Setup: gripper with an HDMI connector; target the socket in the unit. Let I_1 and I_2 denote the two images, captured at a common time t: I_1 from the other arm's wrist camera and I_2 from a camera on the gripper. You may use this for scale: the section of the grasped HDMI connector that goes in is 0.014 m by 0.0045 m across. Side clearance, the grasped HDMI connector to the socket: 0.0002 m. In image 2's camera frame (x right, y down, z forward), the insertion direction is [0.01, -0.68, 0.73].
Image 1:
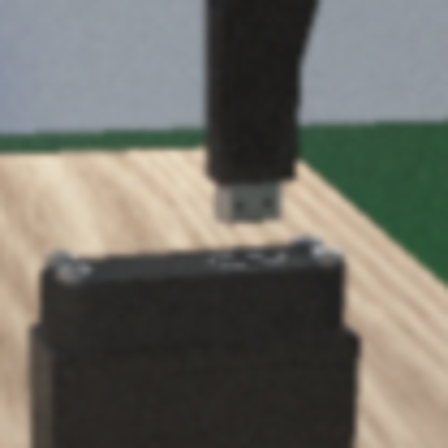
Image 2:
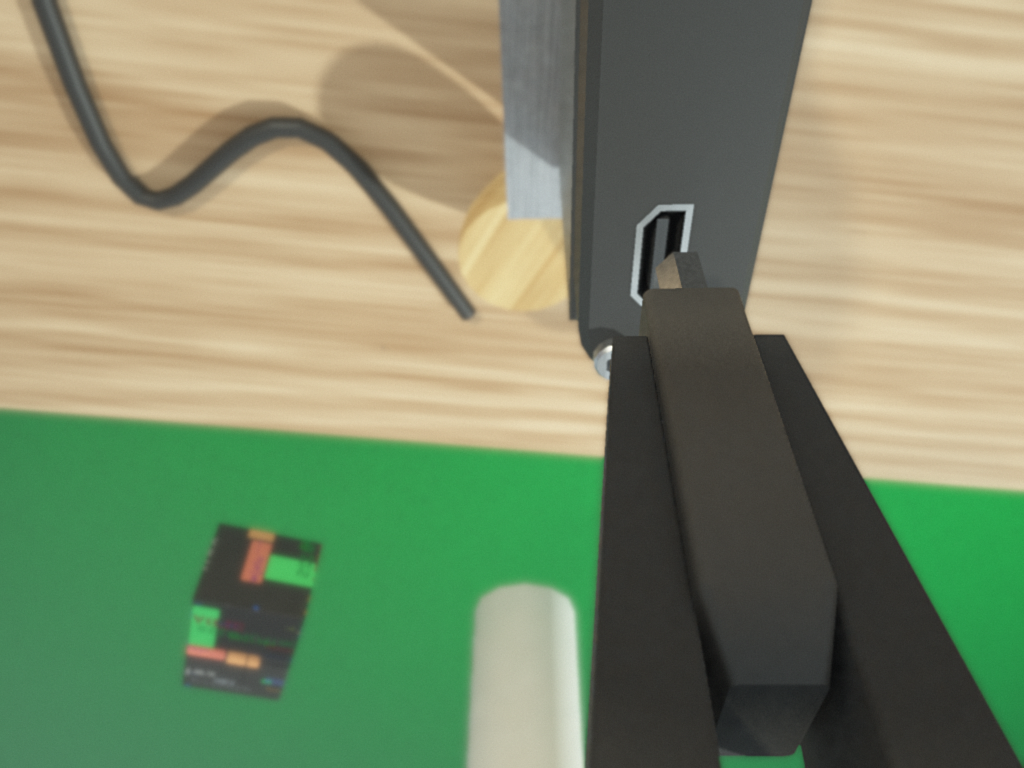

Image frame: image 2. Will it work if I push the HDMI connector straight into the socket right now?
Yes. It's lined up and straight, so slide it straight in.
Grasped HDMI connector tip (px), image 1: [248, 221]
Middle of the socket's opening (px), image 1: [248, 259]
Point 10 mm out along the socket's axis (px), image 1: [249, 214]
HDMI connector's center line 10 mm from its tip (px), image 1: [250, 175]
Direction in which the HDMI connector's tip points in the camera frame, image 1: [0.04, 0.95, 0.30]
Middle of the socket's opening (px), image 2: [659, 261]
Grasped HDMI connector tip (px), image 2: [670, 300]
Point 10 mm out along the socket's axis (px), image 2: [670, 309]
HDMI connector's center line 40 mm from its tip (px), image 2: [736, 599]
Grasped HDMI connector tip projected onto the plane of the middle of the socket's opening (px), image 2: [661, 260]
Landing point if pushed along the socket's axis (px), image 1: [247, 259]
